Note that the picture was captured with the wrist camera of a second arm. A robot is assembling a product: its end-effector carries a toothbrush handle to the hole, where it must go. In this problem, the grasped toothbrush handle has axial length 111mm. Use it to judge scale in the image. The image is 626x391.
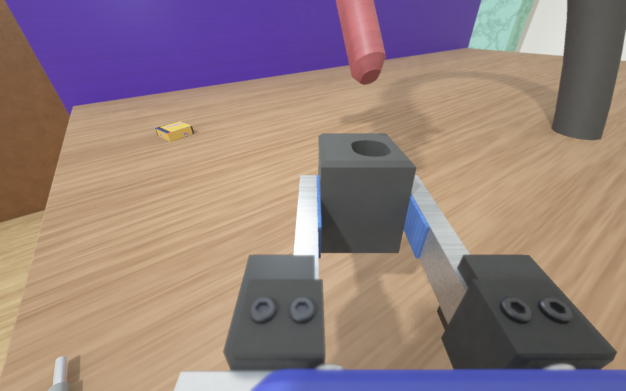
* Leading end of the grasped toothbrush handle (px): (370, 77)
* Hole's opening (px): (370, 147)
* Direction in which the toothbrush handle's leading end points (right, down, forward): [0.19, 0.98, -0.07]
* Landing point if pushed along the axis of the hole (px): (363, 147)
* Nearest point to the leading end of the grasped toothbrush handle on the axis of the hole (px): (377, 77)
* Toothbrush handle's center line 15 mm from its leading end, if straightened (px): (375, 27)

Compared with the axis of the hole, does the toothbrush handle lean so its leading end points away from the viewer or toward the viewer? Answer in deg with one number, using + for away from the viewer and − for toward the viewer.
-30

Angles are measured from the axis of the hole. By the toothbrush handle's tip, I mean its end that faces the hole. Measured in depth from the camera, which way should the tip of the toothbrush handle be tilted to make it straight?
Away from the camera

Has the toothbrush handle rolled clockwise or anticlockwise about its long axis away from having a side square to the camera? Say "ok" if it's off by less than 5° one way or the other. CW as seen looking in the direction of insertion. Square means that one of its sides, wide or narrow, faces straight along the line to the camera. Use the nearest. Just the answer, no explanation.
Anticlockwise

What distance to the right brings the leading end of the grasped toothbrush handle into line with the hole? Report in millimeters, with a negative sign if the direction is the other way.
2.7

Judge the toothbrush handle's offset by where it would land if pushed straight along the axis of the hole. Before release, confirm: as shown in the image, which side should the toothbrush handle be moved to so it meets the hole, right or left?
Right
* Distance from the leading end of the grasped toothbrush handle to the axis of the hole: 2.8 mm
